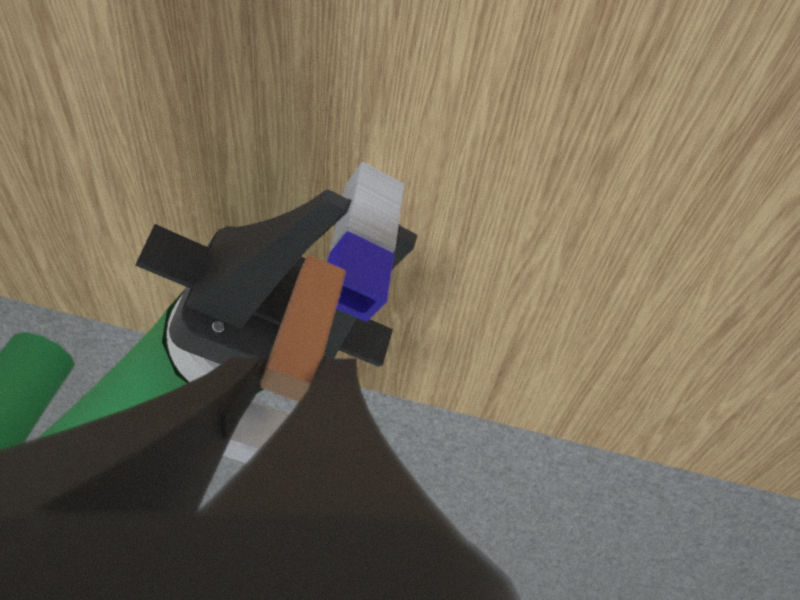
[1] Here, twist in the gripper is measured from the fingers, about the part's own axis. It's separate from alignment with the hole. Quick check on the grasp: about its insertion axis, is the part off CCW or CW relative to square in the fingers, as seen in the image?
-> CW
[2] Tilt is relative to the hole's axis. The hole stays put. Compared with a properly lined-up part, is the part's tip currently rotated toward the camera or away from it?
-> The tip is rotated 9° away from the camera.
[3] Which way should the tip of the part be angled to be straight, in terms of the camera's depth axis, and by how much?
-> Toward the camera, 9°
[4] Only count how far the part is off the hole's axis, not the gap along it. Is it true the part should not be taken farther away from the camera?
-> No
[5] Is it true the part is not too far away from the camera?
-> Yes
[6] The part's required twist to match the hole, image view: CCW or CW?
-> CW
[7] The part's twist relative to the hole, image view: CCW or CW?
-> CCW
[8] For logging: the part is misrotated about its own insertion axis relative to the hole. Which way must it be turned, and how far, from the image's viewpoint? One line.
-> clockwise 7 degrees
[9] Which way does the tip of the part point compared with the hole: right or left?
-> Right
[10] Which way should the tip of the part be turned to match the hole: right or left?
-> Left
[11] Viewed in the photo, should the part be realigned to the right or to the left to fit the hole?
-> Right
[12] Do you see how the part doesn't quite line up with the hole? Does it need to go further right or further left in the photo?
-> It needs to go further right.
